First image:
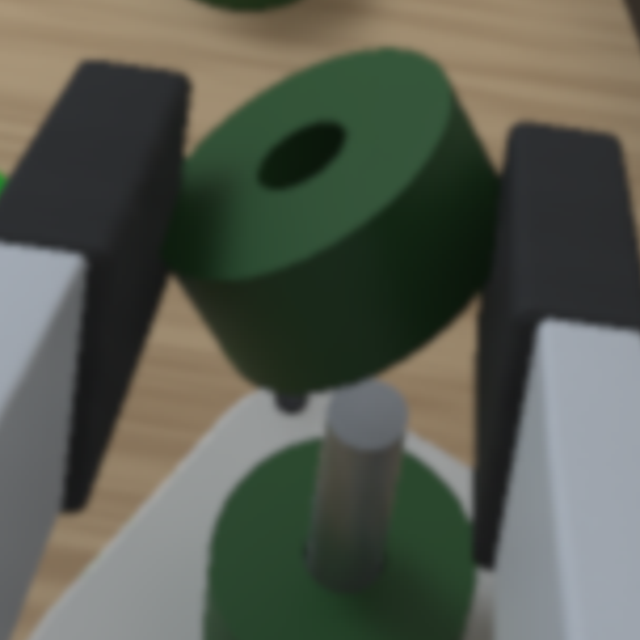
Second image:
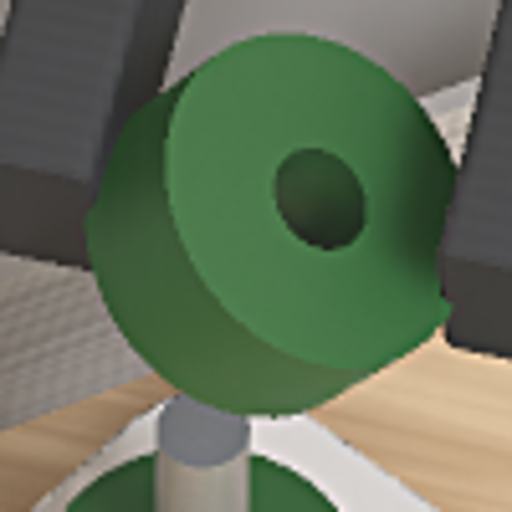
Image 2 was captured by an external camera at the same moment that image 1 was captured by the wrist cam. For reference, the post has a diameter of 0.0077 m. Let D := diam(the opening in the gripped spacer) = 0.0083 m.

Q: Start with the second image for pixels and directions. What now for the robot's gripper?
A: Tilt the gripped spacer's top 30 degrees left and 15 degrees away from the camera, pivoting on its lower end. Shift the gripped spacer 2.5 mm left and 1.6 mm toward the camera. Then guide it straight on.
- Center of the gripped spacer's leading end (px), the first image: (368, 267)
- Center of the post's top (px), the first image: (368, 413)
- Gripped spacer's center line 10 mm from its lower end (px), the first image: (316, 179)
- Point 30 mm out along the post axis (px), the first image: (406, 178)
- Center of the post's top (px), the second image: (202, 429)
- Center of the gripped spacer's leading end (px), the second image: (236, 254)
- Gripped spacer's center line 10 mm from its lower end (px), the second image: (302, 210)
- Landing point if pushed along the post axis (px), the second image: (233, 413)
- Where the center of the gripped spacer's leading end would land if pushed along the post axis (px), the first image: (343, 429)

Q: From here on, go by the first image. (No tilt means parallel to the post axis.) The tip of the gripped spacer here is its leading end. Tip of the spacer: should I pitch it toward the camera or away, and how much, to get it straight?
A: Away, 5°

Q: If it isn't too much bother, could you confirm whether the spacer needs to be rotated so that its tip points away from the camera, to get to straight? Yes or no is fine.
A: Yes
